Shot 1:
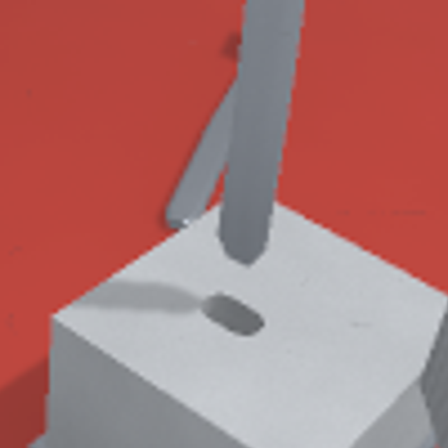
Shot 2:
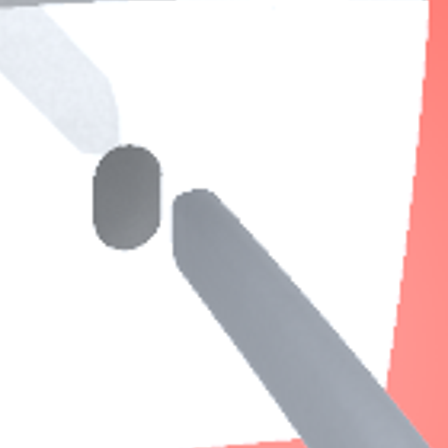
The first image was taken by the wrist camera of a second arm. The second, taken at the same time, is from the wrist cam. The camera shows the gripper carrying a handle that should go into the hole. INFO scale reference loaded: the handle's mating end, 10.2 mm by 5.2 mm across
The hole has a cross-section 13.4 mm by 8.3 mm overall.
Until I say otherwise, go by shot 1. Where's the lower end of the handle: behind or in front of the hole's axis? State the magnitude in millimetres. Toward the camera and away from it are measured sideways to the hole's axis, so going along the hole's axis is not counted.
behind, 3.5 mm
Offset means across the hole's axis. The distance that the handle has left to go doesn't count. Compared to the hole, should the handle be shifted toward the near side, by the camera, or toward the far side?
Toward the near side, 3.5 mm.
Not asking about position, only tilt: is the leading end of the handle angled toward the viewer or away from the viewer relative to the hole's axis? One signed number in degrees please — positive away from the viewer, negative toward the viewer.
1
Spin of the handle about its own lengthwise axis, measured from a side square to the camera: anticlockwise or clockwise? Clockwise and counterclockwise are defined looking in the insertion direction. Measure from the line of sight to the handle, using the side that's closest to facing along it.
clockwise
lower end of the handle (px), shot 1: (239, 257)
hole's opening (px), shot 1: (232, 314)
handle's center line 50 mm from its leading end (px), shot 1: (272, 17)
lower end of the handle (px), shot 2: (185, 218)
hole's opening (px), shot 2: (127, 198)
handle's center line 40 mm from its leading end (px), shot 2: (333, 404)
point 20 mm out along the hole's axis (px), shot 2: (188, 272)
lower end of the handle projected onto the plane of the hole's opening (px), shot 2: (150, 179)
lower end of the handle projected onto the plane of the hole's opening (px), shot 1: (231, 302)
